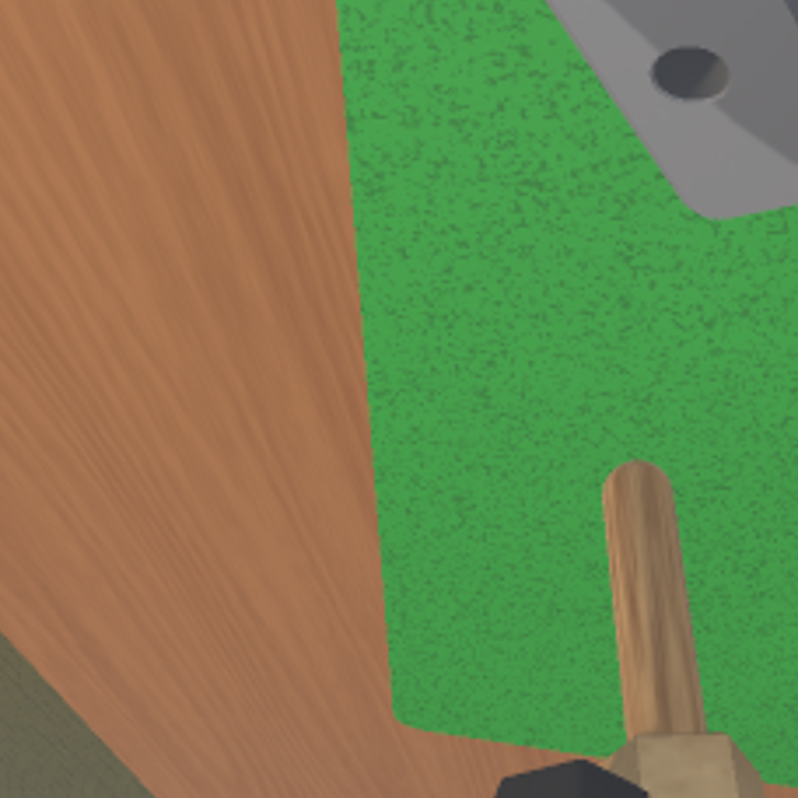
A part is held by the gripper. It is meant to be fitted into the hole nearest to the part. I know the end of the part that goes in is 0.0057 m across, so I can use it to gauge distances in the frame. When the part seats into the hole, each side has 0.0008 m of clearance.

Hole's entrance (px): (691, 76)
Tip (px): (634, 468)
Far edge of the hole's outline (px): (687, 102)
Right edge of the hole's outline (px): (729, 80)
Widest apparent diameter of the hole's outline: 76 px
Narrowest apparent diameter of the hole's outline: 52 px
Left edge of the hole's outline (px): (653, 72)
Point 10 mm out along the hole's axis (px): (681, 155)
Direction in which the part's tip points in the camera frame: [-0.07, -0.70, 0.71]
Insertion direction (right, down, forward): [0.13, -0.82, 0.56]
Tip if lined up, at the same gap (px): (644, 465)
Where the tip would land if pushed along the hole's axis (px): (682, 81)
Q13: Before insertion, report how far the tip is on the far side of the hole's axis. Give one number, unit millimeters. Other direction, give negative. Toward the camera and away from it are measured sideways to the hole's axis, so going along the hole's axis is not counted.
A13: 1
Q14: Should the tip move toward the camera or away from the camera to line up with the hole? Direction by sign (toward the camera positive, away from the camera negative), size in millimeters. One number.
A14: 1
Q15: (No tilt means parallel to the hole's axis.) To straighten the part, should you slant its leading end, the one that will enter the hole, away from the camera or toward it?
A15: toward
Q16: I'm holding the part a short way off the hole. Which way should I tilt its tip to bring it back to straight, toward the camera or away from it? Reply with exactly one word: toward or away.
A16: toward
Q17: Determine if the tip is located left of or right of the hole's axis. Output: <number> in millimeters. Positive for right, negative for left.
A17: -1
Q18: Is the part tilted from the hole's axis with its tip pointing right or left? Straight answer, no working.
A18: Left
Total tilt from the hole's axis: 16°
